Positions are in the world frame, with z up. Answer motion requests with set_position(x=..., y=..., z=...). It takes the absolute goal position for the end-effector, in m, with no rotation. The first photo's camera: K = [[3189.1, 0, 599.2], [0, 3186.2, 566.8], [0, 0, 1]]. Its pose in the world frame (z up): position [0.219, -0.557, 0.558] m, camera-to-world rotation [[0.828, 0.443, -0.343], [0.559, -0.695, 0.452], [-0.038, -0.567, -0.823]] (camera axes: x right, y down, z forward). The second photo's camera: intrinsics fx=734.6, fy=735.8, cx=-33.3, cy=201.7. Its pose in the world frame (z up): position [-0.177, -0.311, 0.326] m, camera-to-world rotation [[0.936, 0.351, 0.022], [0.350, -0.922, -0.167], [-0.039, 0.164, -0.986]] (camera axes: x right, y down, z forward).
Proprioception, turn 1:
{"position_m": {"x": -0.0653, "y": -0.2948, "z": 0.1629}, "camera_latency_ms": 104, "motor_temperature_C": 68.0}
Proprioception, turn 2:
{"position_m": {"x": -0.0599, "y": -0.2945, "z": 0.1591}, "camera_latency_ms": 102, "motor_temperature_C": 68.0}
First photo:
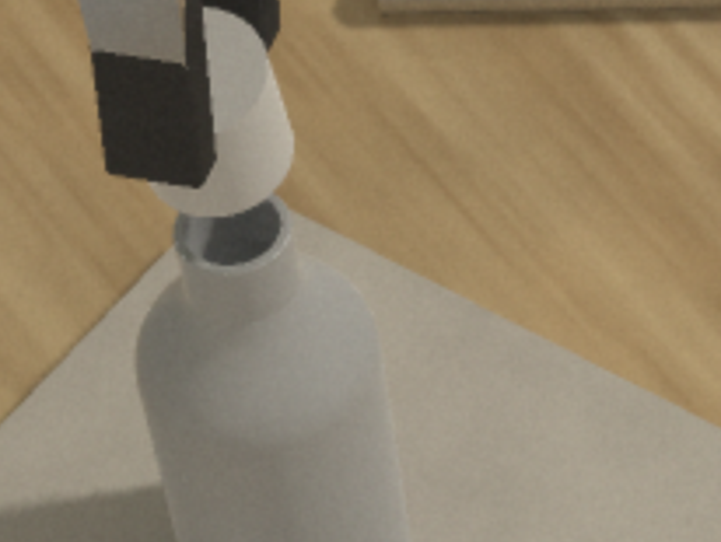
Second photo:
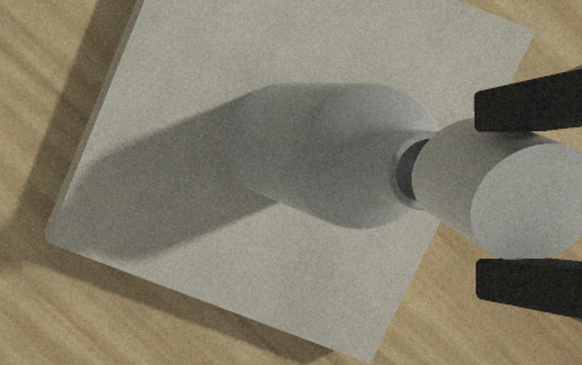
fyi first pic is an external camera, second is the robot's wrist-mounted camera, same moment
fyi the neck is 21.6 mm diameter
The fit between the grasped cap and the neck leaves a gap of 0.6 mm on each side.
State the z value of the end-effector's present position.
0.1591 m
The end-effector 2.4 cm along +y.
set_position(x=-0.0599, y=-0.2705, z=0.1591)
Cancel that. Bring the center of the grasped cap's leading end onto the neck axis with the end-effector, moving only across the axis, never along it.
set_position(x=-0.0584, y=-0.2964, z=0.1591)
